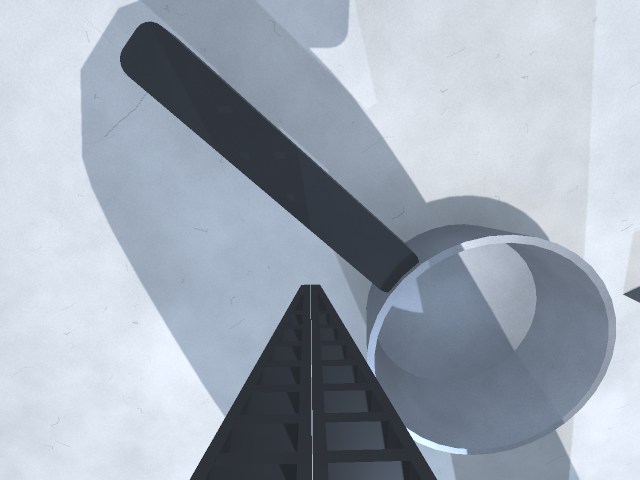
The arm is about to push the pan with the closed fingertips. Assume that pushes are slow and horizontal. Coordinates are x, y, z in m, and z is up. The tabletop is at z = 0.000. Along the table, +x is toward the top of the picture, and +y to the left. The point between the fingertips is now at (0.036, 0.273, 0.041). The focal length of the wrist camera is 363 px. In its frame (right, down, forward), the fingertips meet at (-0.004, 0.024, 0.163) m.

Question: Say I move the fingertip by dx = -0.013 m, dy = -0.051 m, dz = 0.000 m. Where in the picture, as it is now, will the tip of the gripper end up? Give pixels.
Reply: (421, 318)

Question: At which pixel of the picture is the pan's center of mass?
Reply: (449, 309)

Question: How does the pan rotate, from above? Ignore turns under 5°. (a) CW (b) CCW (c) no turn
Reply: c
